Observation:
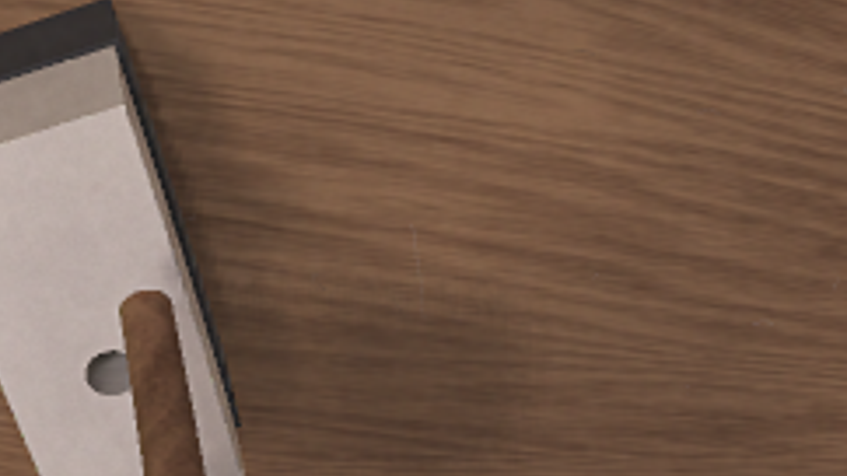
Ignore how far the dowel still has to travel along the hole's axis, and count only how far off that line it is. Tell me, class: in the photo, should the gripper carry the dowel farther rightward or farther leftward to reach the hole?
It should carry it farther leftward.
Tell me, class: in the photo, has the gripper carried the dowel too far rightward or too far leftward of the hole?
It has carried it too far rightward.
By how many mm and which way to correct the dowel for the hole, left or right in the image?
6.3 mm left
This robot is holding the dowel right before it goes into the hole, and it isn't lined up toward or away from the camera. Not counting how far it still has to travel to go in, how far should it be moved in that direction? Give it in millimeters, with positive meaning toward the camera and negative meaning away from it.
-26.4 mm
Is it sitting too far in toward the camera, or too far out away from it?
Too far in toward the camera
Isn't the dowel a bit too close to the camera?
Yes
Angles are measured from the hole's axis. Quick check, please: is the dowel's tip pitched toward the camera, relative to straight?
Yes
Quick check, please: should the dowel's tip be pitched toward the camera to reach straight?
No
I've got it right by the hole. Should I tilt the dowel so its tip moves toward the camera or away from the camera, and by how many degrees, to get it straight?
Tip away from the camera, 15°
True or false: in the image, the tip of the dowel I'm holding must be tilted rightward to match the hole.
True
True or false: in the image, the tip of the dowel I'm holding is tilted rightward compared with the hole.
False
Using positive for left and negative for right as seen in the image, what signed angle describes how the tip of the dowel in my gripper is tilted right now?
2°
